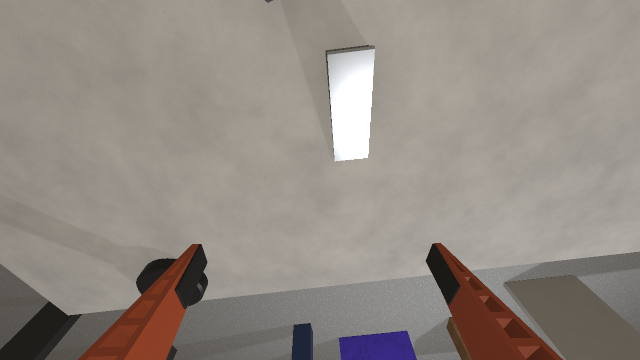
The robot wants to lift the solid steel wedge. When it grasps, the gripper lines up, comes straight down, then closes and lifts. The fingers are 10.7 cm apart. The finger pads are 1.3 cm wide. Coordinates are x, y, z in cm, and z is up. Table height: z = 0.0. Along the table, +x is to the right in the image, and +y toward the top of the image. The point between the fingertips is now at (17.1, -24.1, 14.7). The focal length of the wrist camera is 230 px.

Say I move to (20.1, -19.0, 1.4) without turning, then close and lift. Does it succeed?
Yes.
